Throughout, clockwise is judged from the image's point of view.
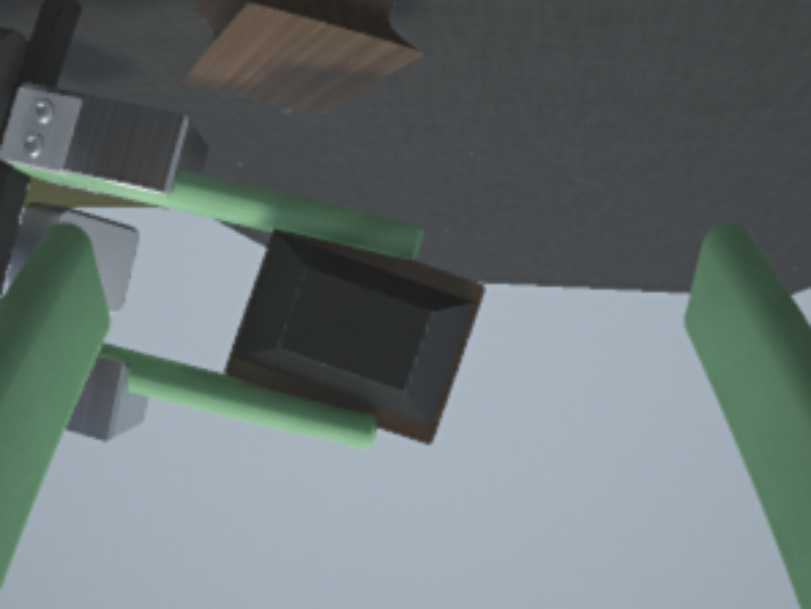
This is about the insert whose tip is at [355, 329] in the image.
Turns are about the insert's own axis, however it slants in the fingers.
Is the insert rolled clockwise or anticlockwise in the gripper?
Clockwise

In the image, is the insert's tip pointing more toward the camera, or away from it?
Toward

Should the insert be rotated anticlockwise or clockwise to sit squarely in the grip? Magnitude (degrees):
6° anticlockwise
